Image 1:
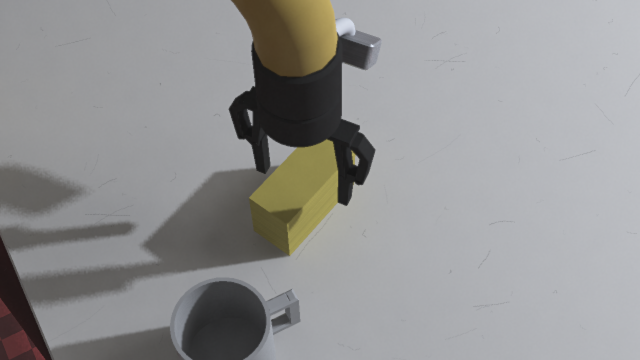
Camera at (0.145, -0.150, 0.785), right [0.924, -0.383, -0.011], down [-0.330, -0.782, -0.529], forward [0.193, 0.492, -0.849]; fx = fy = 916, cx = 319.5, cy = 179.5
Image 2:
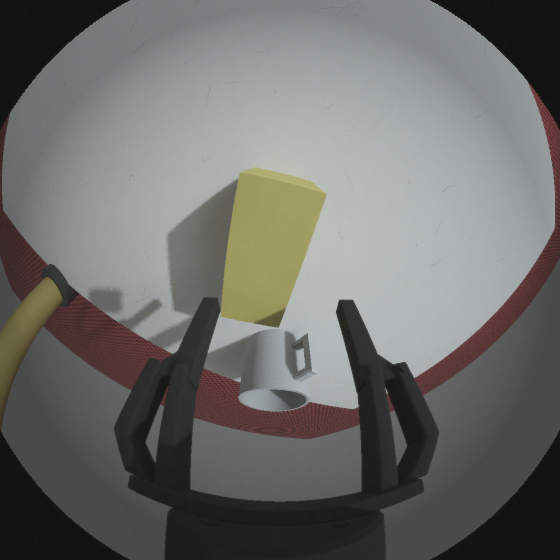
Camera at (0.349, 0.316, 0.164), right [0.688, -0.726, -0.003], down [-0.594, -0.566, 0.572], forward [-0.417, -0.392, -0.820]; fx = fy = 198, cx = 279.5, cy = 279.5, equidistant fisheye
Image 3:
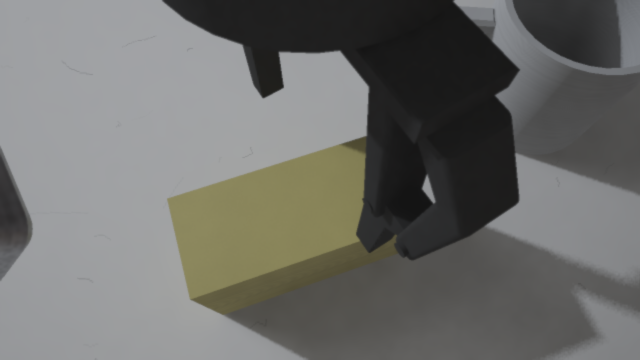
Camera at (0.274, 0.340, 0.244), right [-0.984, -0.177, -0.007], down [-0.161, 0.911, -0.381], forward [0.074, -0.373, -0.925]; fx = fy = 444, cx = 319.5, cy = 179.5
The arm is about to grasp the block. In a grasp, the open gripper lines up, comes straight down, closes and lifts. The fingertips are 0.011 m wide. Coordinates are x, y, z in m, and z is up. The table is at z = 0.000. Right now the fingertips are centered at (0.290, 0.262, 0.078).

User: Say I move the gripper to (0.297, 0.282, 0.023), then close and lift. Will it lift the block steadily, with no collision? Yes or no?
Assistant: Yes

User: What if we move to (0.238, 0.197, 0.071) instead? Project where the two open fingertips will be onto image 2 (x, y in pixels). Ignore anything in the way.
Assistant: (251, 365) and (329, 365)

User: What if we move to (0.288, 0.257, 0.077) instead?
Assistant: (224, 310) and (338, 312)
